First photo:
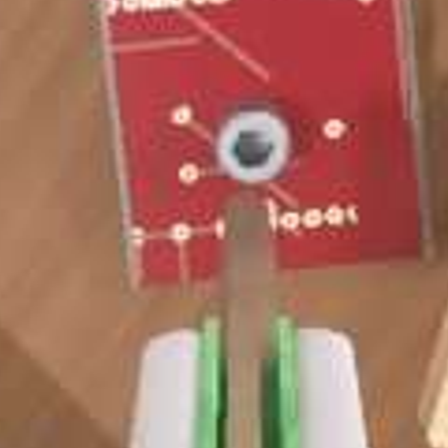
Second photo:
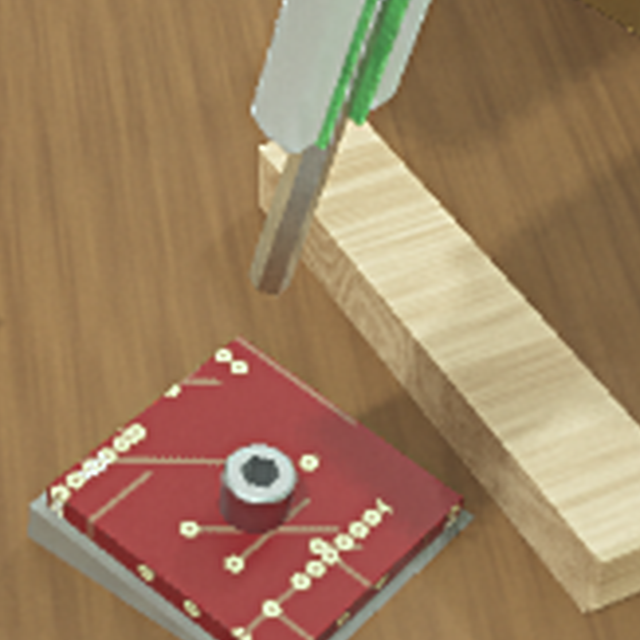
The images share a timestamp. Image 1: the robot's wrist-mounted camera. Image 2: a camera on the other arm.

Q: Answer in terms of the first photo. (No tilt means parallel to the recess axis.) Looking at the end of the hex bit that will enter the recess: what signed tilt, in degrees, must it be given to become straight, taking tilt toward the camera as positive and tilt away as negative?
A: -8°
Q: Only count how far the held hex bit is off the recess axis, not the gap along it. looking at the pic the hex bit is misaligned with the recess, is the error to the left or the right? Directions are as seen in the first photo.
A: to the left
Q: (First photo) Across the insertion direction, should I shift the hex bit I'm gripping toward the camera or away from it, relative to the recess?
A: I should shift it away from the camera.
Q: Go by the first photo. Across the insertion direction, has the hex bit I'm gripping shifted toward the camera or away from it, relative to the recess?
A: It has shifted toward the camera.
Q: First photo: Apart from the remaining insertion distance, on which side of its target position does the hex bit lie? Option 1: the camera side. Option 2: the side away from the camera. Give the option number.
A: 1
